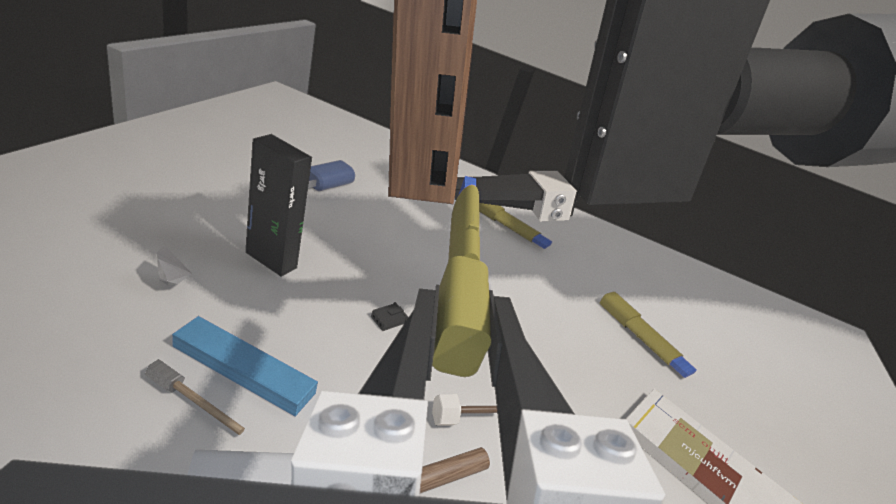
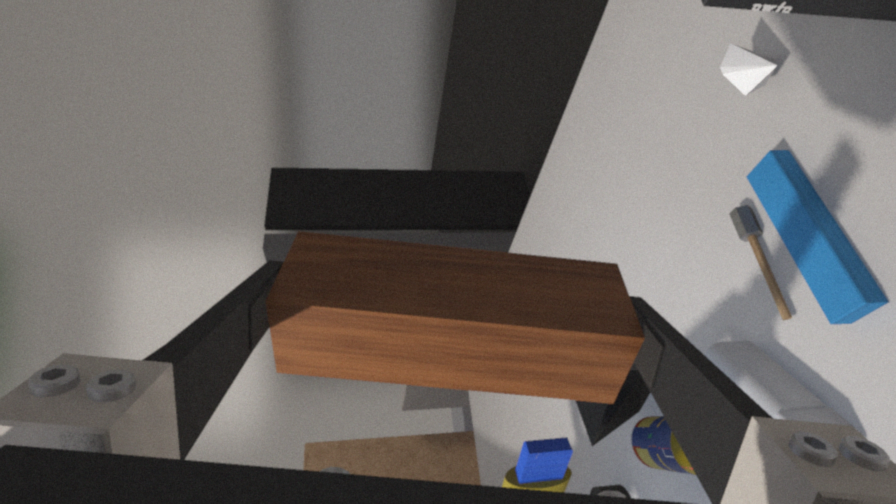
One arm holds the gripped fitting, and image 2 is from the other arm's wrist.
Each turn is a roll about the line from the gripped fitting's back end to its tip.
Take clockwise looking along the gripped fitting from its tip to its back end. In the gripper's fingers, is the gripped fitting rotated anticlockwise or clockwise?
anticlockwise
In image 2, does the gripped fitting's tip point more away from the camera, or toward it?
toward
